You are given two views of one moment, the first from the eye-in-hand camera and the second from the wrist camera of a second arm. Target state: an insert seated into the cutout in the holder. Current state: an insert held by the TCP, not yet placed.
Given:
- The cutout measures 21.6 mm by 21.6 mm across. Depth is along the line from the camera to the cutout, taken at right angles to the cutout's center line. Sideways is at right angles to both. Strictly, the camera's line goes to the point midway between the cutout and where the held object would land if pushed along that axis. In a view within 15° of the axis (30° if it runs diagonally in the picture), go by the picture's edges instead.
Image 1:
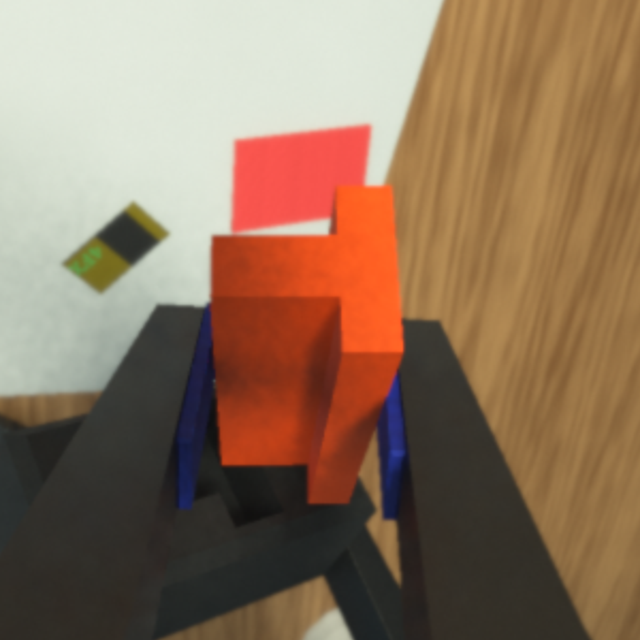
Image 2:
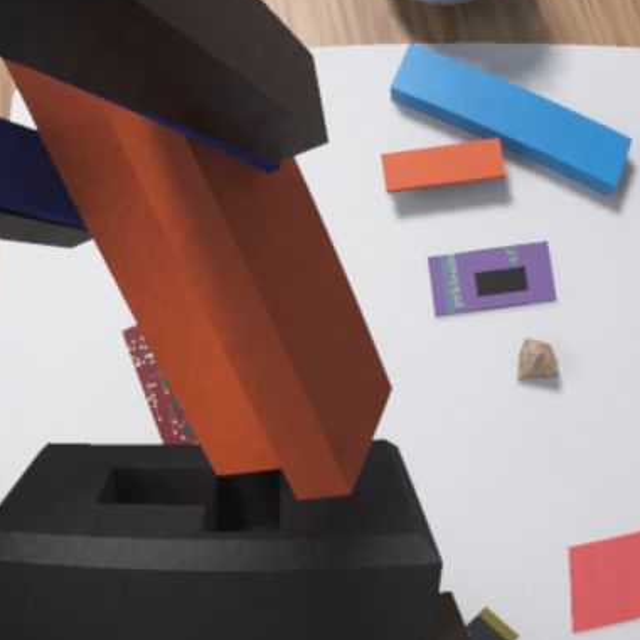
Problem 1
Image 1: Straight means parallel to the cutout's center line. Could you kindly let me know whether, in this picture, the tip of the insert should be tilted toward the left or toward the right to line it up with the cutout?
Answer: The tip should be tilted toward the left.

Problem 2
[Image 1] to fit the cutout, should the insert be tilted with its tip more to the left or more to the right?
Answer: left

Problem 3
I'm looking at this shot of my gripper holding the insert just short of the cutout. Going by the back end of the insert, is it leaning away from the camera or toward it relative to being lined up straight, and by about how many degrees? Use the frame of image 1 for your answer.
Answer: Toward the camera, 21°

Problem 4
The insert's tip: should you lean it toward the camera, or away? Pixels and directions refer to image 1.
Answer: toward

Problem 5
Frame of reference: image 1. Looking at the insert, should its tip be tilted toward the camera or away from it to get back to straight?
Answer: toward

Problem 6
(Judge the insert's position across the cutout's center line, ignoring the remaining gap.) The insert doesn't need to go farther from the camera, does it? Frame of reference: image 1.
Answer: No, it doesn't.

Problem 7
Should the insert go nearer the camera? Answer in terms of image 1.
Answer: Yes

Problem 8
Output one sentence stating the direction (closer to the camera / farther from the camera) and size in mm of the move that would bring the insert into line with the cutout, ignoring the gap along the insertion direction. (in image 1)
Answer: Move it 9 mm closer to the camera.

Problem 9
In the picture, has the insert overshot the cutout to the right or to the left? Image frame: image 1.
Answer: It has overshot to the right.

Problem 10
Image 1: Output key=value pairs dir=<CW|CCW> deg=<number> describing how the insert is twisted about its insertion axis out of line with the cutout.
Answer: dir=CW deg=24

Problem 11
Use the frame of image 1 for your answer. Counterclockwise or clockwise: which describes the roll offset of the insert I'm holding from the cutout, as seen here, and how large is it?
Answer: Clockwise, 24°.

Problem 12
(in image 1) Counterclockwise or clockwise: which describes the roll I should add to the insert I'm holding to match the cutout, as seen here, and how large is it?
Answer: Counterclockwise, 24°.
